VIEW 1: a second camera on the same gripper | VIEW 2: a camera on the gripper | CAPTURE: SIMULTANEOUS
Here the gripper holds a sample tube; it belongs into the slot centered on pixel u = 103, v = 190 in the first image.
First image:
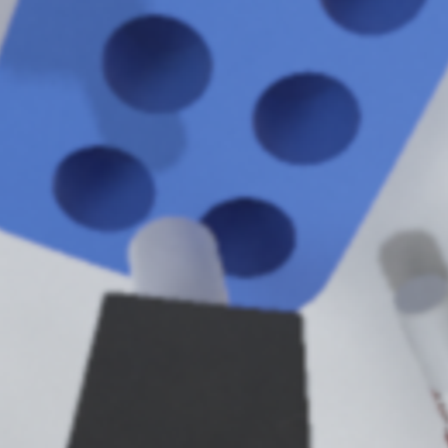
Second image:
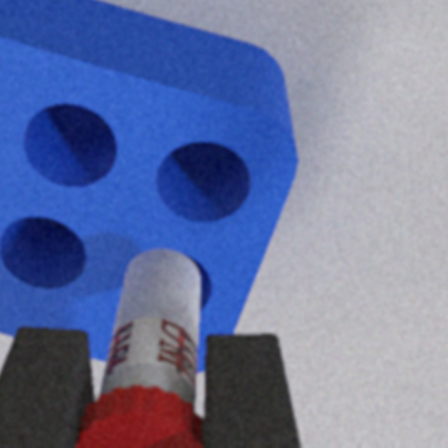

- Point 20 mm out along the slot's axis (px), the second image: (160, 365)
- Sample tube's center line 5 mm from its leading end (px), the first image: (175, 271)
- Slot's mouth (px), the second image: (167, 287)
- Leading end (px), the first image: (171, 247)
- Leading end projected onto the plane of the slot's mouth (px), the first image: (176, 198)
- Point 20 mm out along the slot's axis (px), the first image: (85, 277)
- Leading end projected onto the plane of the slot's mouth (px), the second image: (166, 237)
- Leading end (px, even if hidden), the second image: (162, 278)
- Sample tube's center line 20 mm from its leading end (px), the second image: (154, 347)

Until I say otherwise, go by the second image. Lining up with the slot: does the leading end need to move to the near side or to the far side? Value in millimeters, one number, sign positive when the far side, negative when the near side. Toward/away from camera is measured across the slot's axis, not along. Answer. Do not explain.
+10

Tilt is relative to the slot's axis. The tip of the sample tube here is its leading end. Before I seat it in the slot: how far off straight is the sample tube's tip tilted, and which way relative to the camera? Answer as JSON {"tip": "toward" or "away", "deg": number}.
{"tip": "away", "deg": 9}
